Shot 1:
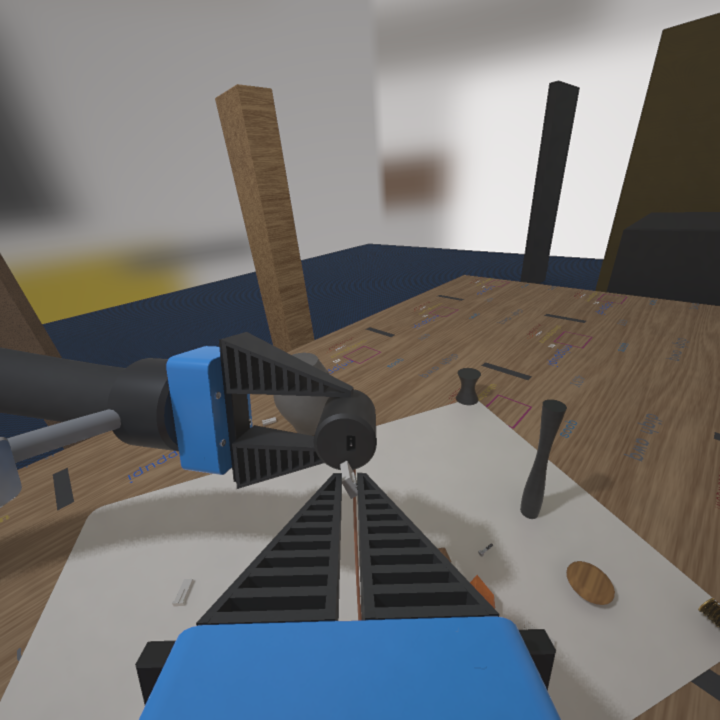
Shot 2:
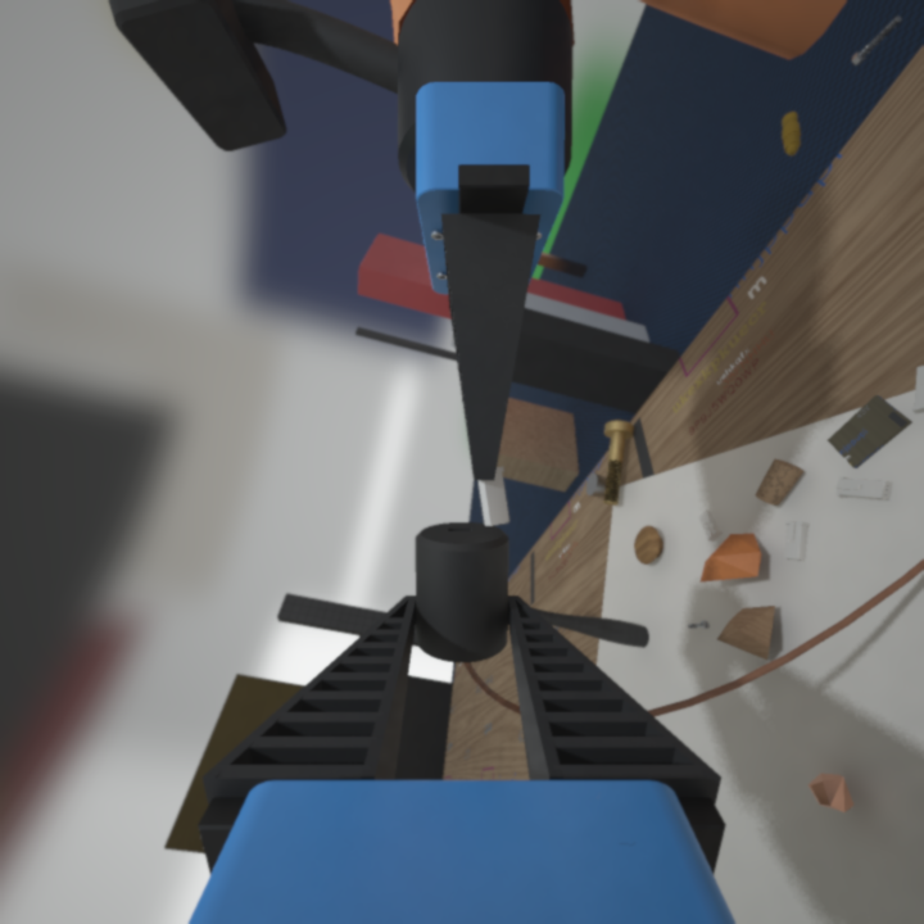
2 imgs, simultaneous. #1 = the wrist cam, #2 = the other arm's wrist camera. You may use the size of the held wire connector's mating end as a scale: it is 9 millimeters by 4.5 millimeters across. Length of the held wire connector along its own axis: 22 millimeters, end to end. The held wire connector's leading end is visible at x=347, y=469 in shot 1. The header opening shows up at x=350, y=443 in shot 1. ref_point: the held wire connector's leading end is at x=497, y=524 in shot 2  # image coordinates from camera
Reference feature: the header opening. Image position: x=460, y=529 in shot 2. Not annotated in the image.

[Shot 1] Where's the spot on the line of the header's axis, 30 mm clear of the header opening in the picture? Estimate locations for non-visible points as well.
x=347, y=475
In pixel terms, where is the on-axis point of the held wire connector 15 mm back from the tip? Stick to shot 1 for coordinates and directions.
x=349, y=481
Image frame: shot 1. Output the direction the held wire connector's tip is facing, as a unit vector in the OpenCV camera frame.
[-0.11, -0.11, 0.99]
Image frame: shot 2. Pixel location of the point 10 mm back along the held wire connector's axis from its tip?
x=493, y=498
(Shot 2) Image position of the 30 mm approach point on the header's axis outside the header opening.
x=460, y=454
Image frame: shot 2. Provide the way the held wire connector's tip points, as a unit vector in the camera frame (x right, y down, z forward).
[0.15, 0.99, -0.05]
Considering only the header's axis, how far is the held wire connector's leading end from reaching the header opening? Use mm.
2.7 mm
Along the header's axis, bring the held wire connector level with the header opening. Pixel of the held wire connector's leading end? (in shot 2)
x=497, y=531
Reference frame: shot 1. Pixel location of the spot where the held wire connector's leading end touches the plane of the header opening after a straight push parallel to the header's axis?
x=347, y=466
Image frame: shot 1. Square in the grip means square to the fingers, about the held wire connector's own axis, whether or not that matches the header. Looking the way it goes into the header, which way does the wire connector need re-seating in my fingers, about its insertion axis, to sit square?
Clockwise
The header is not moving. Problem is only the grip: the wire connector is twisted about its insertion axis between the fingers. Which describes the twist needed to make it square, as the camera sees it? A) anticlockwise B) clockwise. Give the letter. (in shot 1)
B
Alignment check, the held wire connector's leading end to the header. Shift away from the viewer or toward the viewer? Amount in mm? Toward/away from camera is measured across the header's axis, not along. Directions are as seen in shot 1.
Toward, 14.7 mm
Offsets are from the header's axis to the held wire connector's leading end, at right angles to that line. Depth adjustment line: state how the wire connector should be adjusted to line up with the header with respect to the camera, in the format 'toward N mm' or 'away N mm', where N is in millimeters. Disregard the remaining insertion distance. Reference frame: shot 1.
toward 14.7 mm
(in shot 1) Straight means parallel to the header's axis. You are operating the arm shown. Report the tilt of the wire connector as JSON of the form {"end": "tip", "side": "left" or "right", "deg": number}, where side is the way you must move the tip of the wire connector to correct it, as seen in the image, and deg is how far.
{"end": "tip", "side": "right", "deg": 7}
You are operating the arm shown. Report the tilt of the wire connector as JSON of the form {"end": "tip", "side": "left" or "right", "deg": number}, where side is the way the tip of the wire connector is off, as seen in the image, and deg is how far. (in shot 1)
{"end": "tip", "side": "left", "deg": 7}
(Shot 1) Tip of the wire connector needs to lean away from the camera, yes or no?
No
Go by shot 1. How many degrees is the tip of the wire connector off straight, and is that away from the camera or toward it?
9°, away from the camera
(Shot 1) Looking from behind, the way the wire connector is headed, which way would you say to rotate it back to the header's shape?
Clockwise.
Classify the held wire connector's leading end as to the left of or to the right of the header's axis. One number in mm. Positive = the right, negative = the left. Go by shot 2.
14.6
